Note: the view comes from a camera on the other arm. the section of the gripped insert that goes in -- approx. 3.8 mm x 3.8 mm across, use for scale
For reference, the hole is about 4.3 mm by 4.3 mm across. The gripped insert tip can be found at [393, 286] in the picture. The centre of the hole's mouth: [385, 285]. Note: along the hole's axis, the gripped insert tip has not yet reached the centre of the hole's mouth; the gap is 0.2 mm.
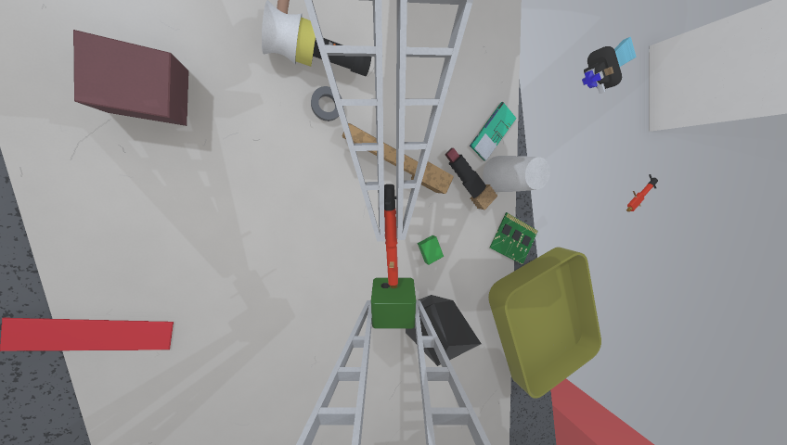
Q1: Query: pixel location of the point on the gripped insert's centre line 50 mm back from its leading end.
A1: [388, 193]
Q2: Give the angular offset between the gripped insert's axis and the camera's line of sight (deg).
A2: 51.8°
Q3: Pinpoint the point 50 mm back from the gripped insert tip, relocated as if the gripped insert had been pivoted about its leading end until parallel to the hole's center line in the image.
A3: [393, 193]
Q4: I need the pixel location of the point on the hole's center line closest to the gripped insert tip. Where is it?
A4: [385, 285]
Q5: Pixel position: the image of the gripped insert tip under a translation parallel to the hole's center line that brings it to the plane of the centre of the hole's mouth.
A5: [393, 286]
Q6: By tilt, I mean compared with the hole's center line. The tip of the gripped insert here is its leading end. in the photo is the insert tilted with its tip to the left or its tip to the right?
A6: right
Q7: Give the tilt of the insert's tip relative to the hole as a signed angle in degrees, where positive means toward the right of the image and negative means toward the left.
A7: +2.6°
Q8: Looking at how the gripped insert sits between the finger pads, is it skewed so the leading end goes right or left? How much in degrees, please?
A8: right, 2.6°
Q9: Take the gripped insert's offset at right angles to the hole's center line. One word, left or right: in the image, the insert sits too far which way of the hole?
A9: right
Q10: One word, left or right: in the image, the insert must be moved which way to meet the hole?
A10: left
